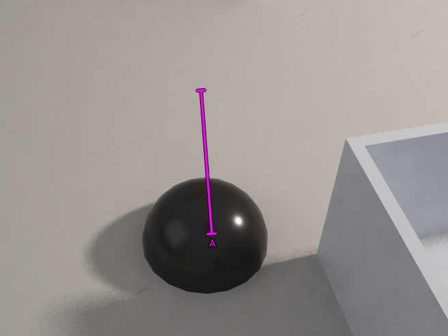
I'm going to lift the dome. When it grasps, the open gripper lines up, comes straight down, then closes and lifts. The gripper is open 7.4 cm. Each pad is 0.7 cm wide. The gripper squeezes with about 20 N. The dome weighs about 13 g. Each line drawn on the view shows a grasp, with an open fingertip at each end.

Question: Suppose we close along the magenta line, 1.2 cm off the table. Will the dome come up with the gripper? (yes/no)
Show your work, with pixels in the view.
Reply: Open fingertips: [201, 90] and [211, 233]
Way in: a finger hits the dome at [207, 217].
Answer: no
